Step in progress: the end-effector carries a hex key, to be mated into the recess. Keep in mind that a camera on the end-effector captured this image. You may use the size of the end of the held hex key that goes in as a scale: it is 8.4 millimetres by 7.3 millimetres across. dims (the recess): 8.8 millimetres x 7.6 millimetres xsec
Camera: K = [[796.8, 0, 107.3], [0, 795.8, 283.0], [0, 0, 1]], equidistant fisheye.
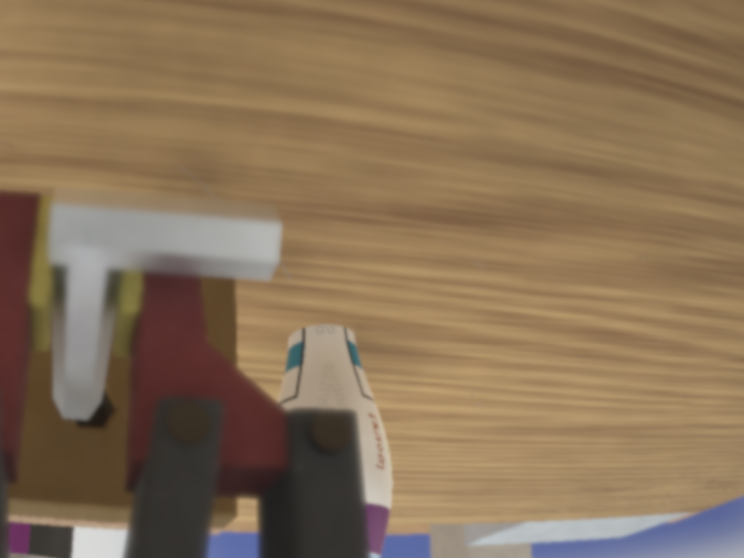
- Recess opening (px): (91, 406)
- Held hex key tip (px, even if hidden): (77, 400)
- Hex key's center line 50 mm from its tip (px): (87, 262)
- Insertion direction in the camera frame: [-0.06, 0.46, 0.89]
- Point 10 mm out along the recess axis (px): (93, 387)
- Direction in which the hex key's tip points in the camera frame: [-0.06, 0.46, 0.89]
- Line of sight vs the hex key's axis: 19°
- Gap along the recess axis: 5.3 mm
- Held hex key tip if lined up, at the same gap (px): (92, 396)
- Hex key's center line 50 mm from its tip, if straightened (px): (87, 263)
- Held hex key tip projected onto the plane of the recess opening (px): (76, 409)
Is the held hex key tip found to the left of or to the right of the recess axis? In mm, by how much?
Left, 2.6 mm
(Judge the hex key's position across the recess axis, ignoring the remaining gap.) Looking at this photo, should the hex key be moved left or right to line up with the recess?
It should be moved right.
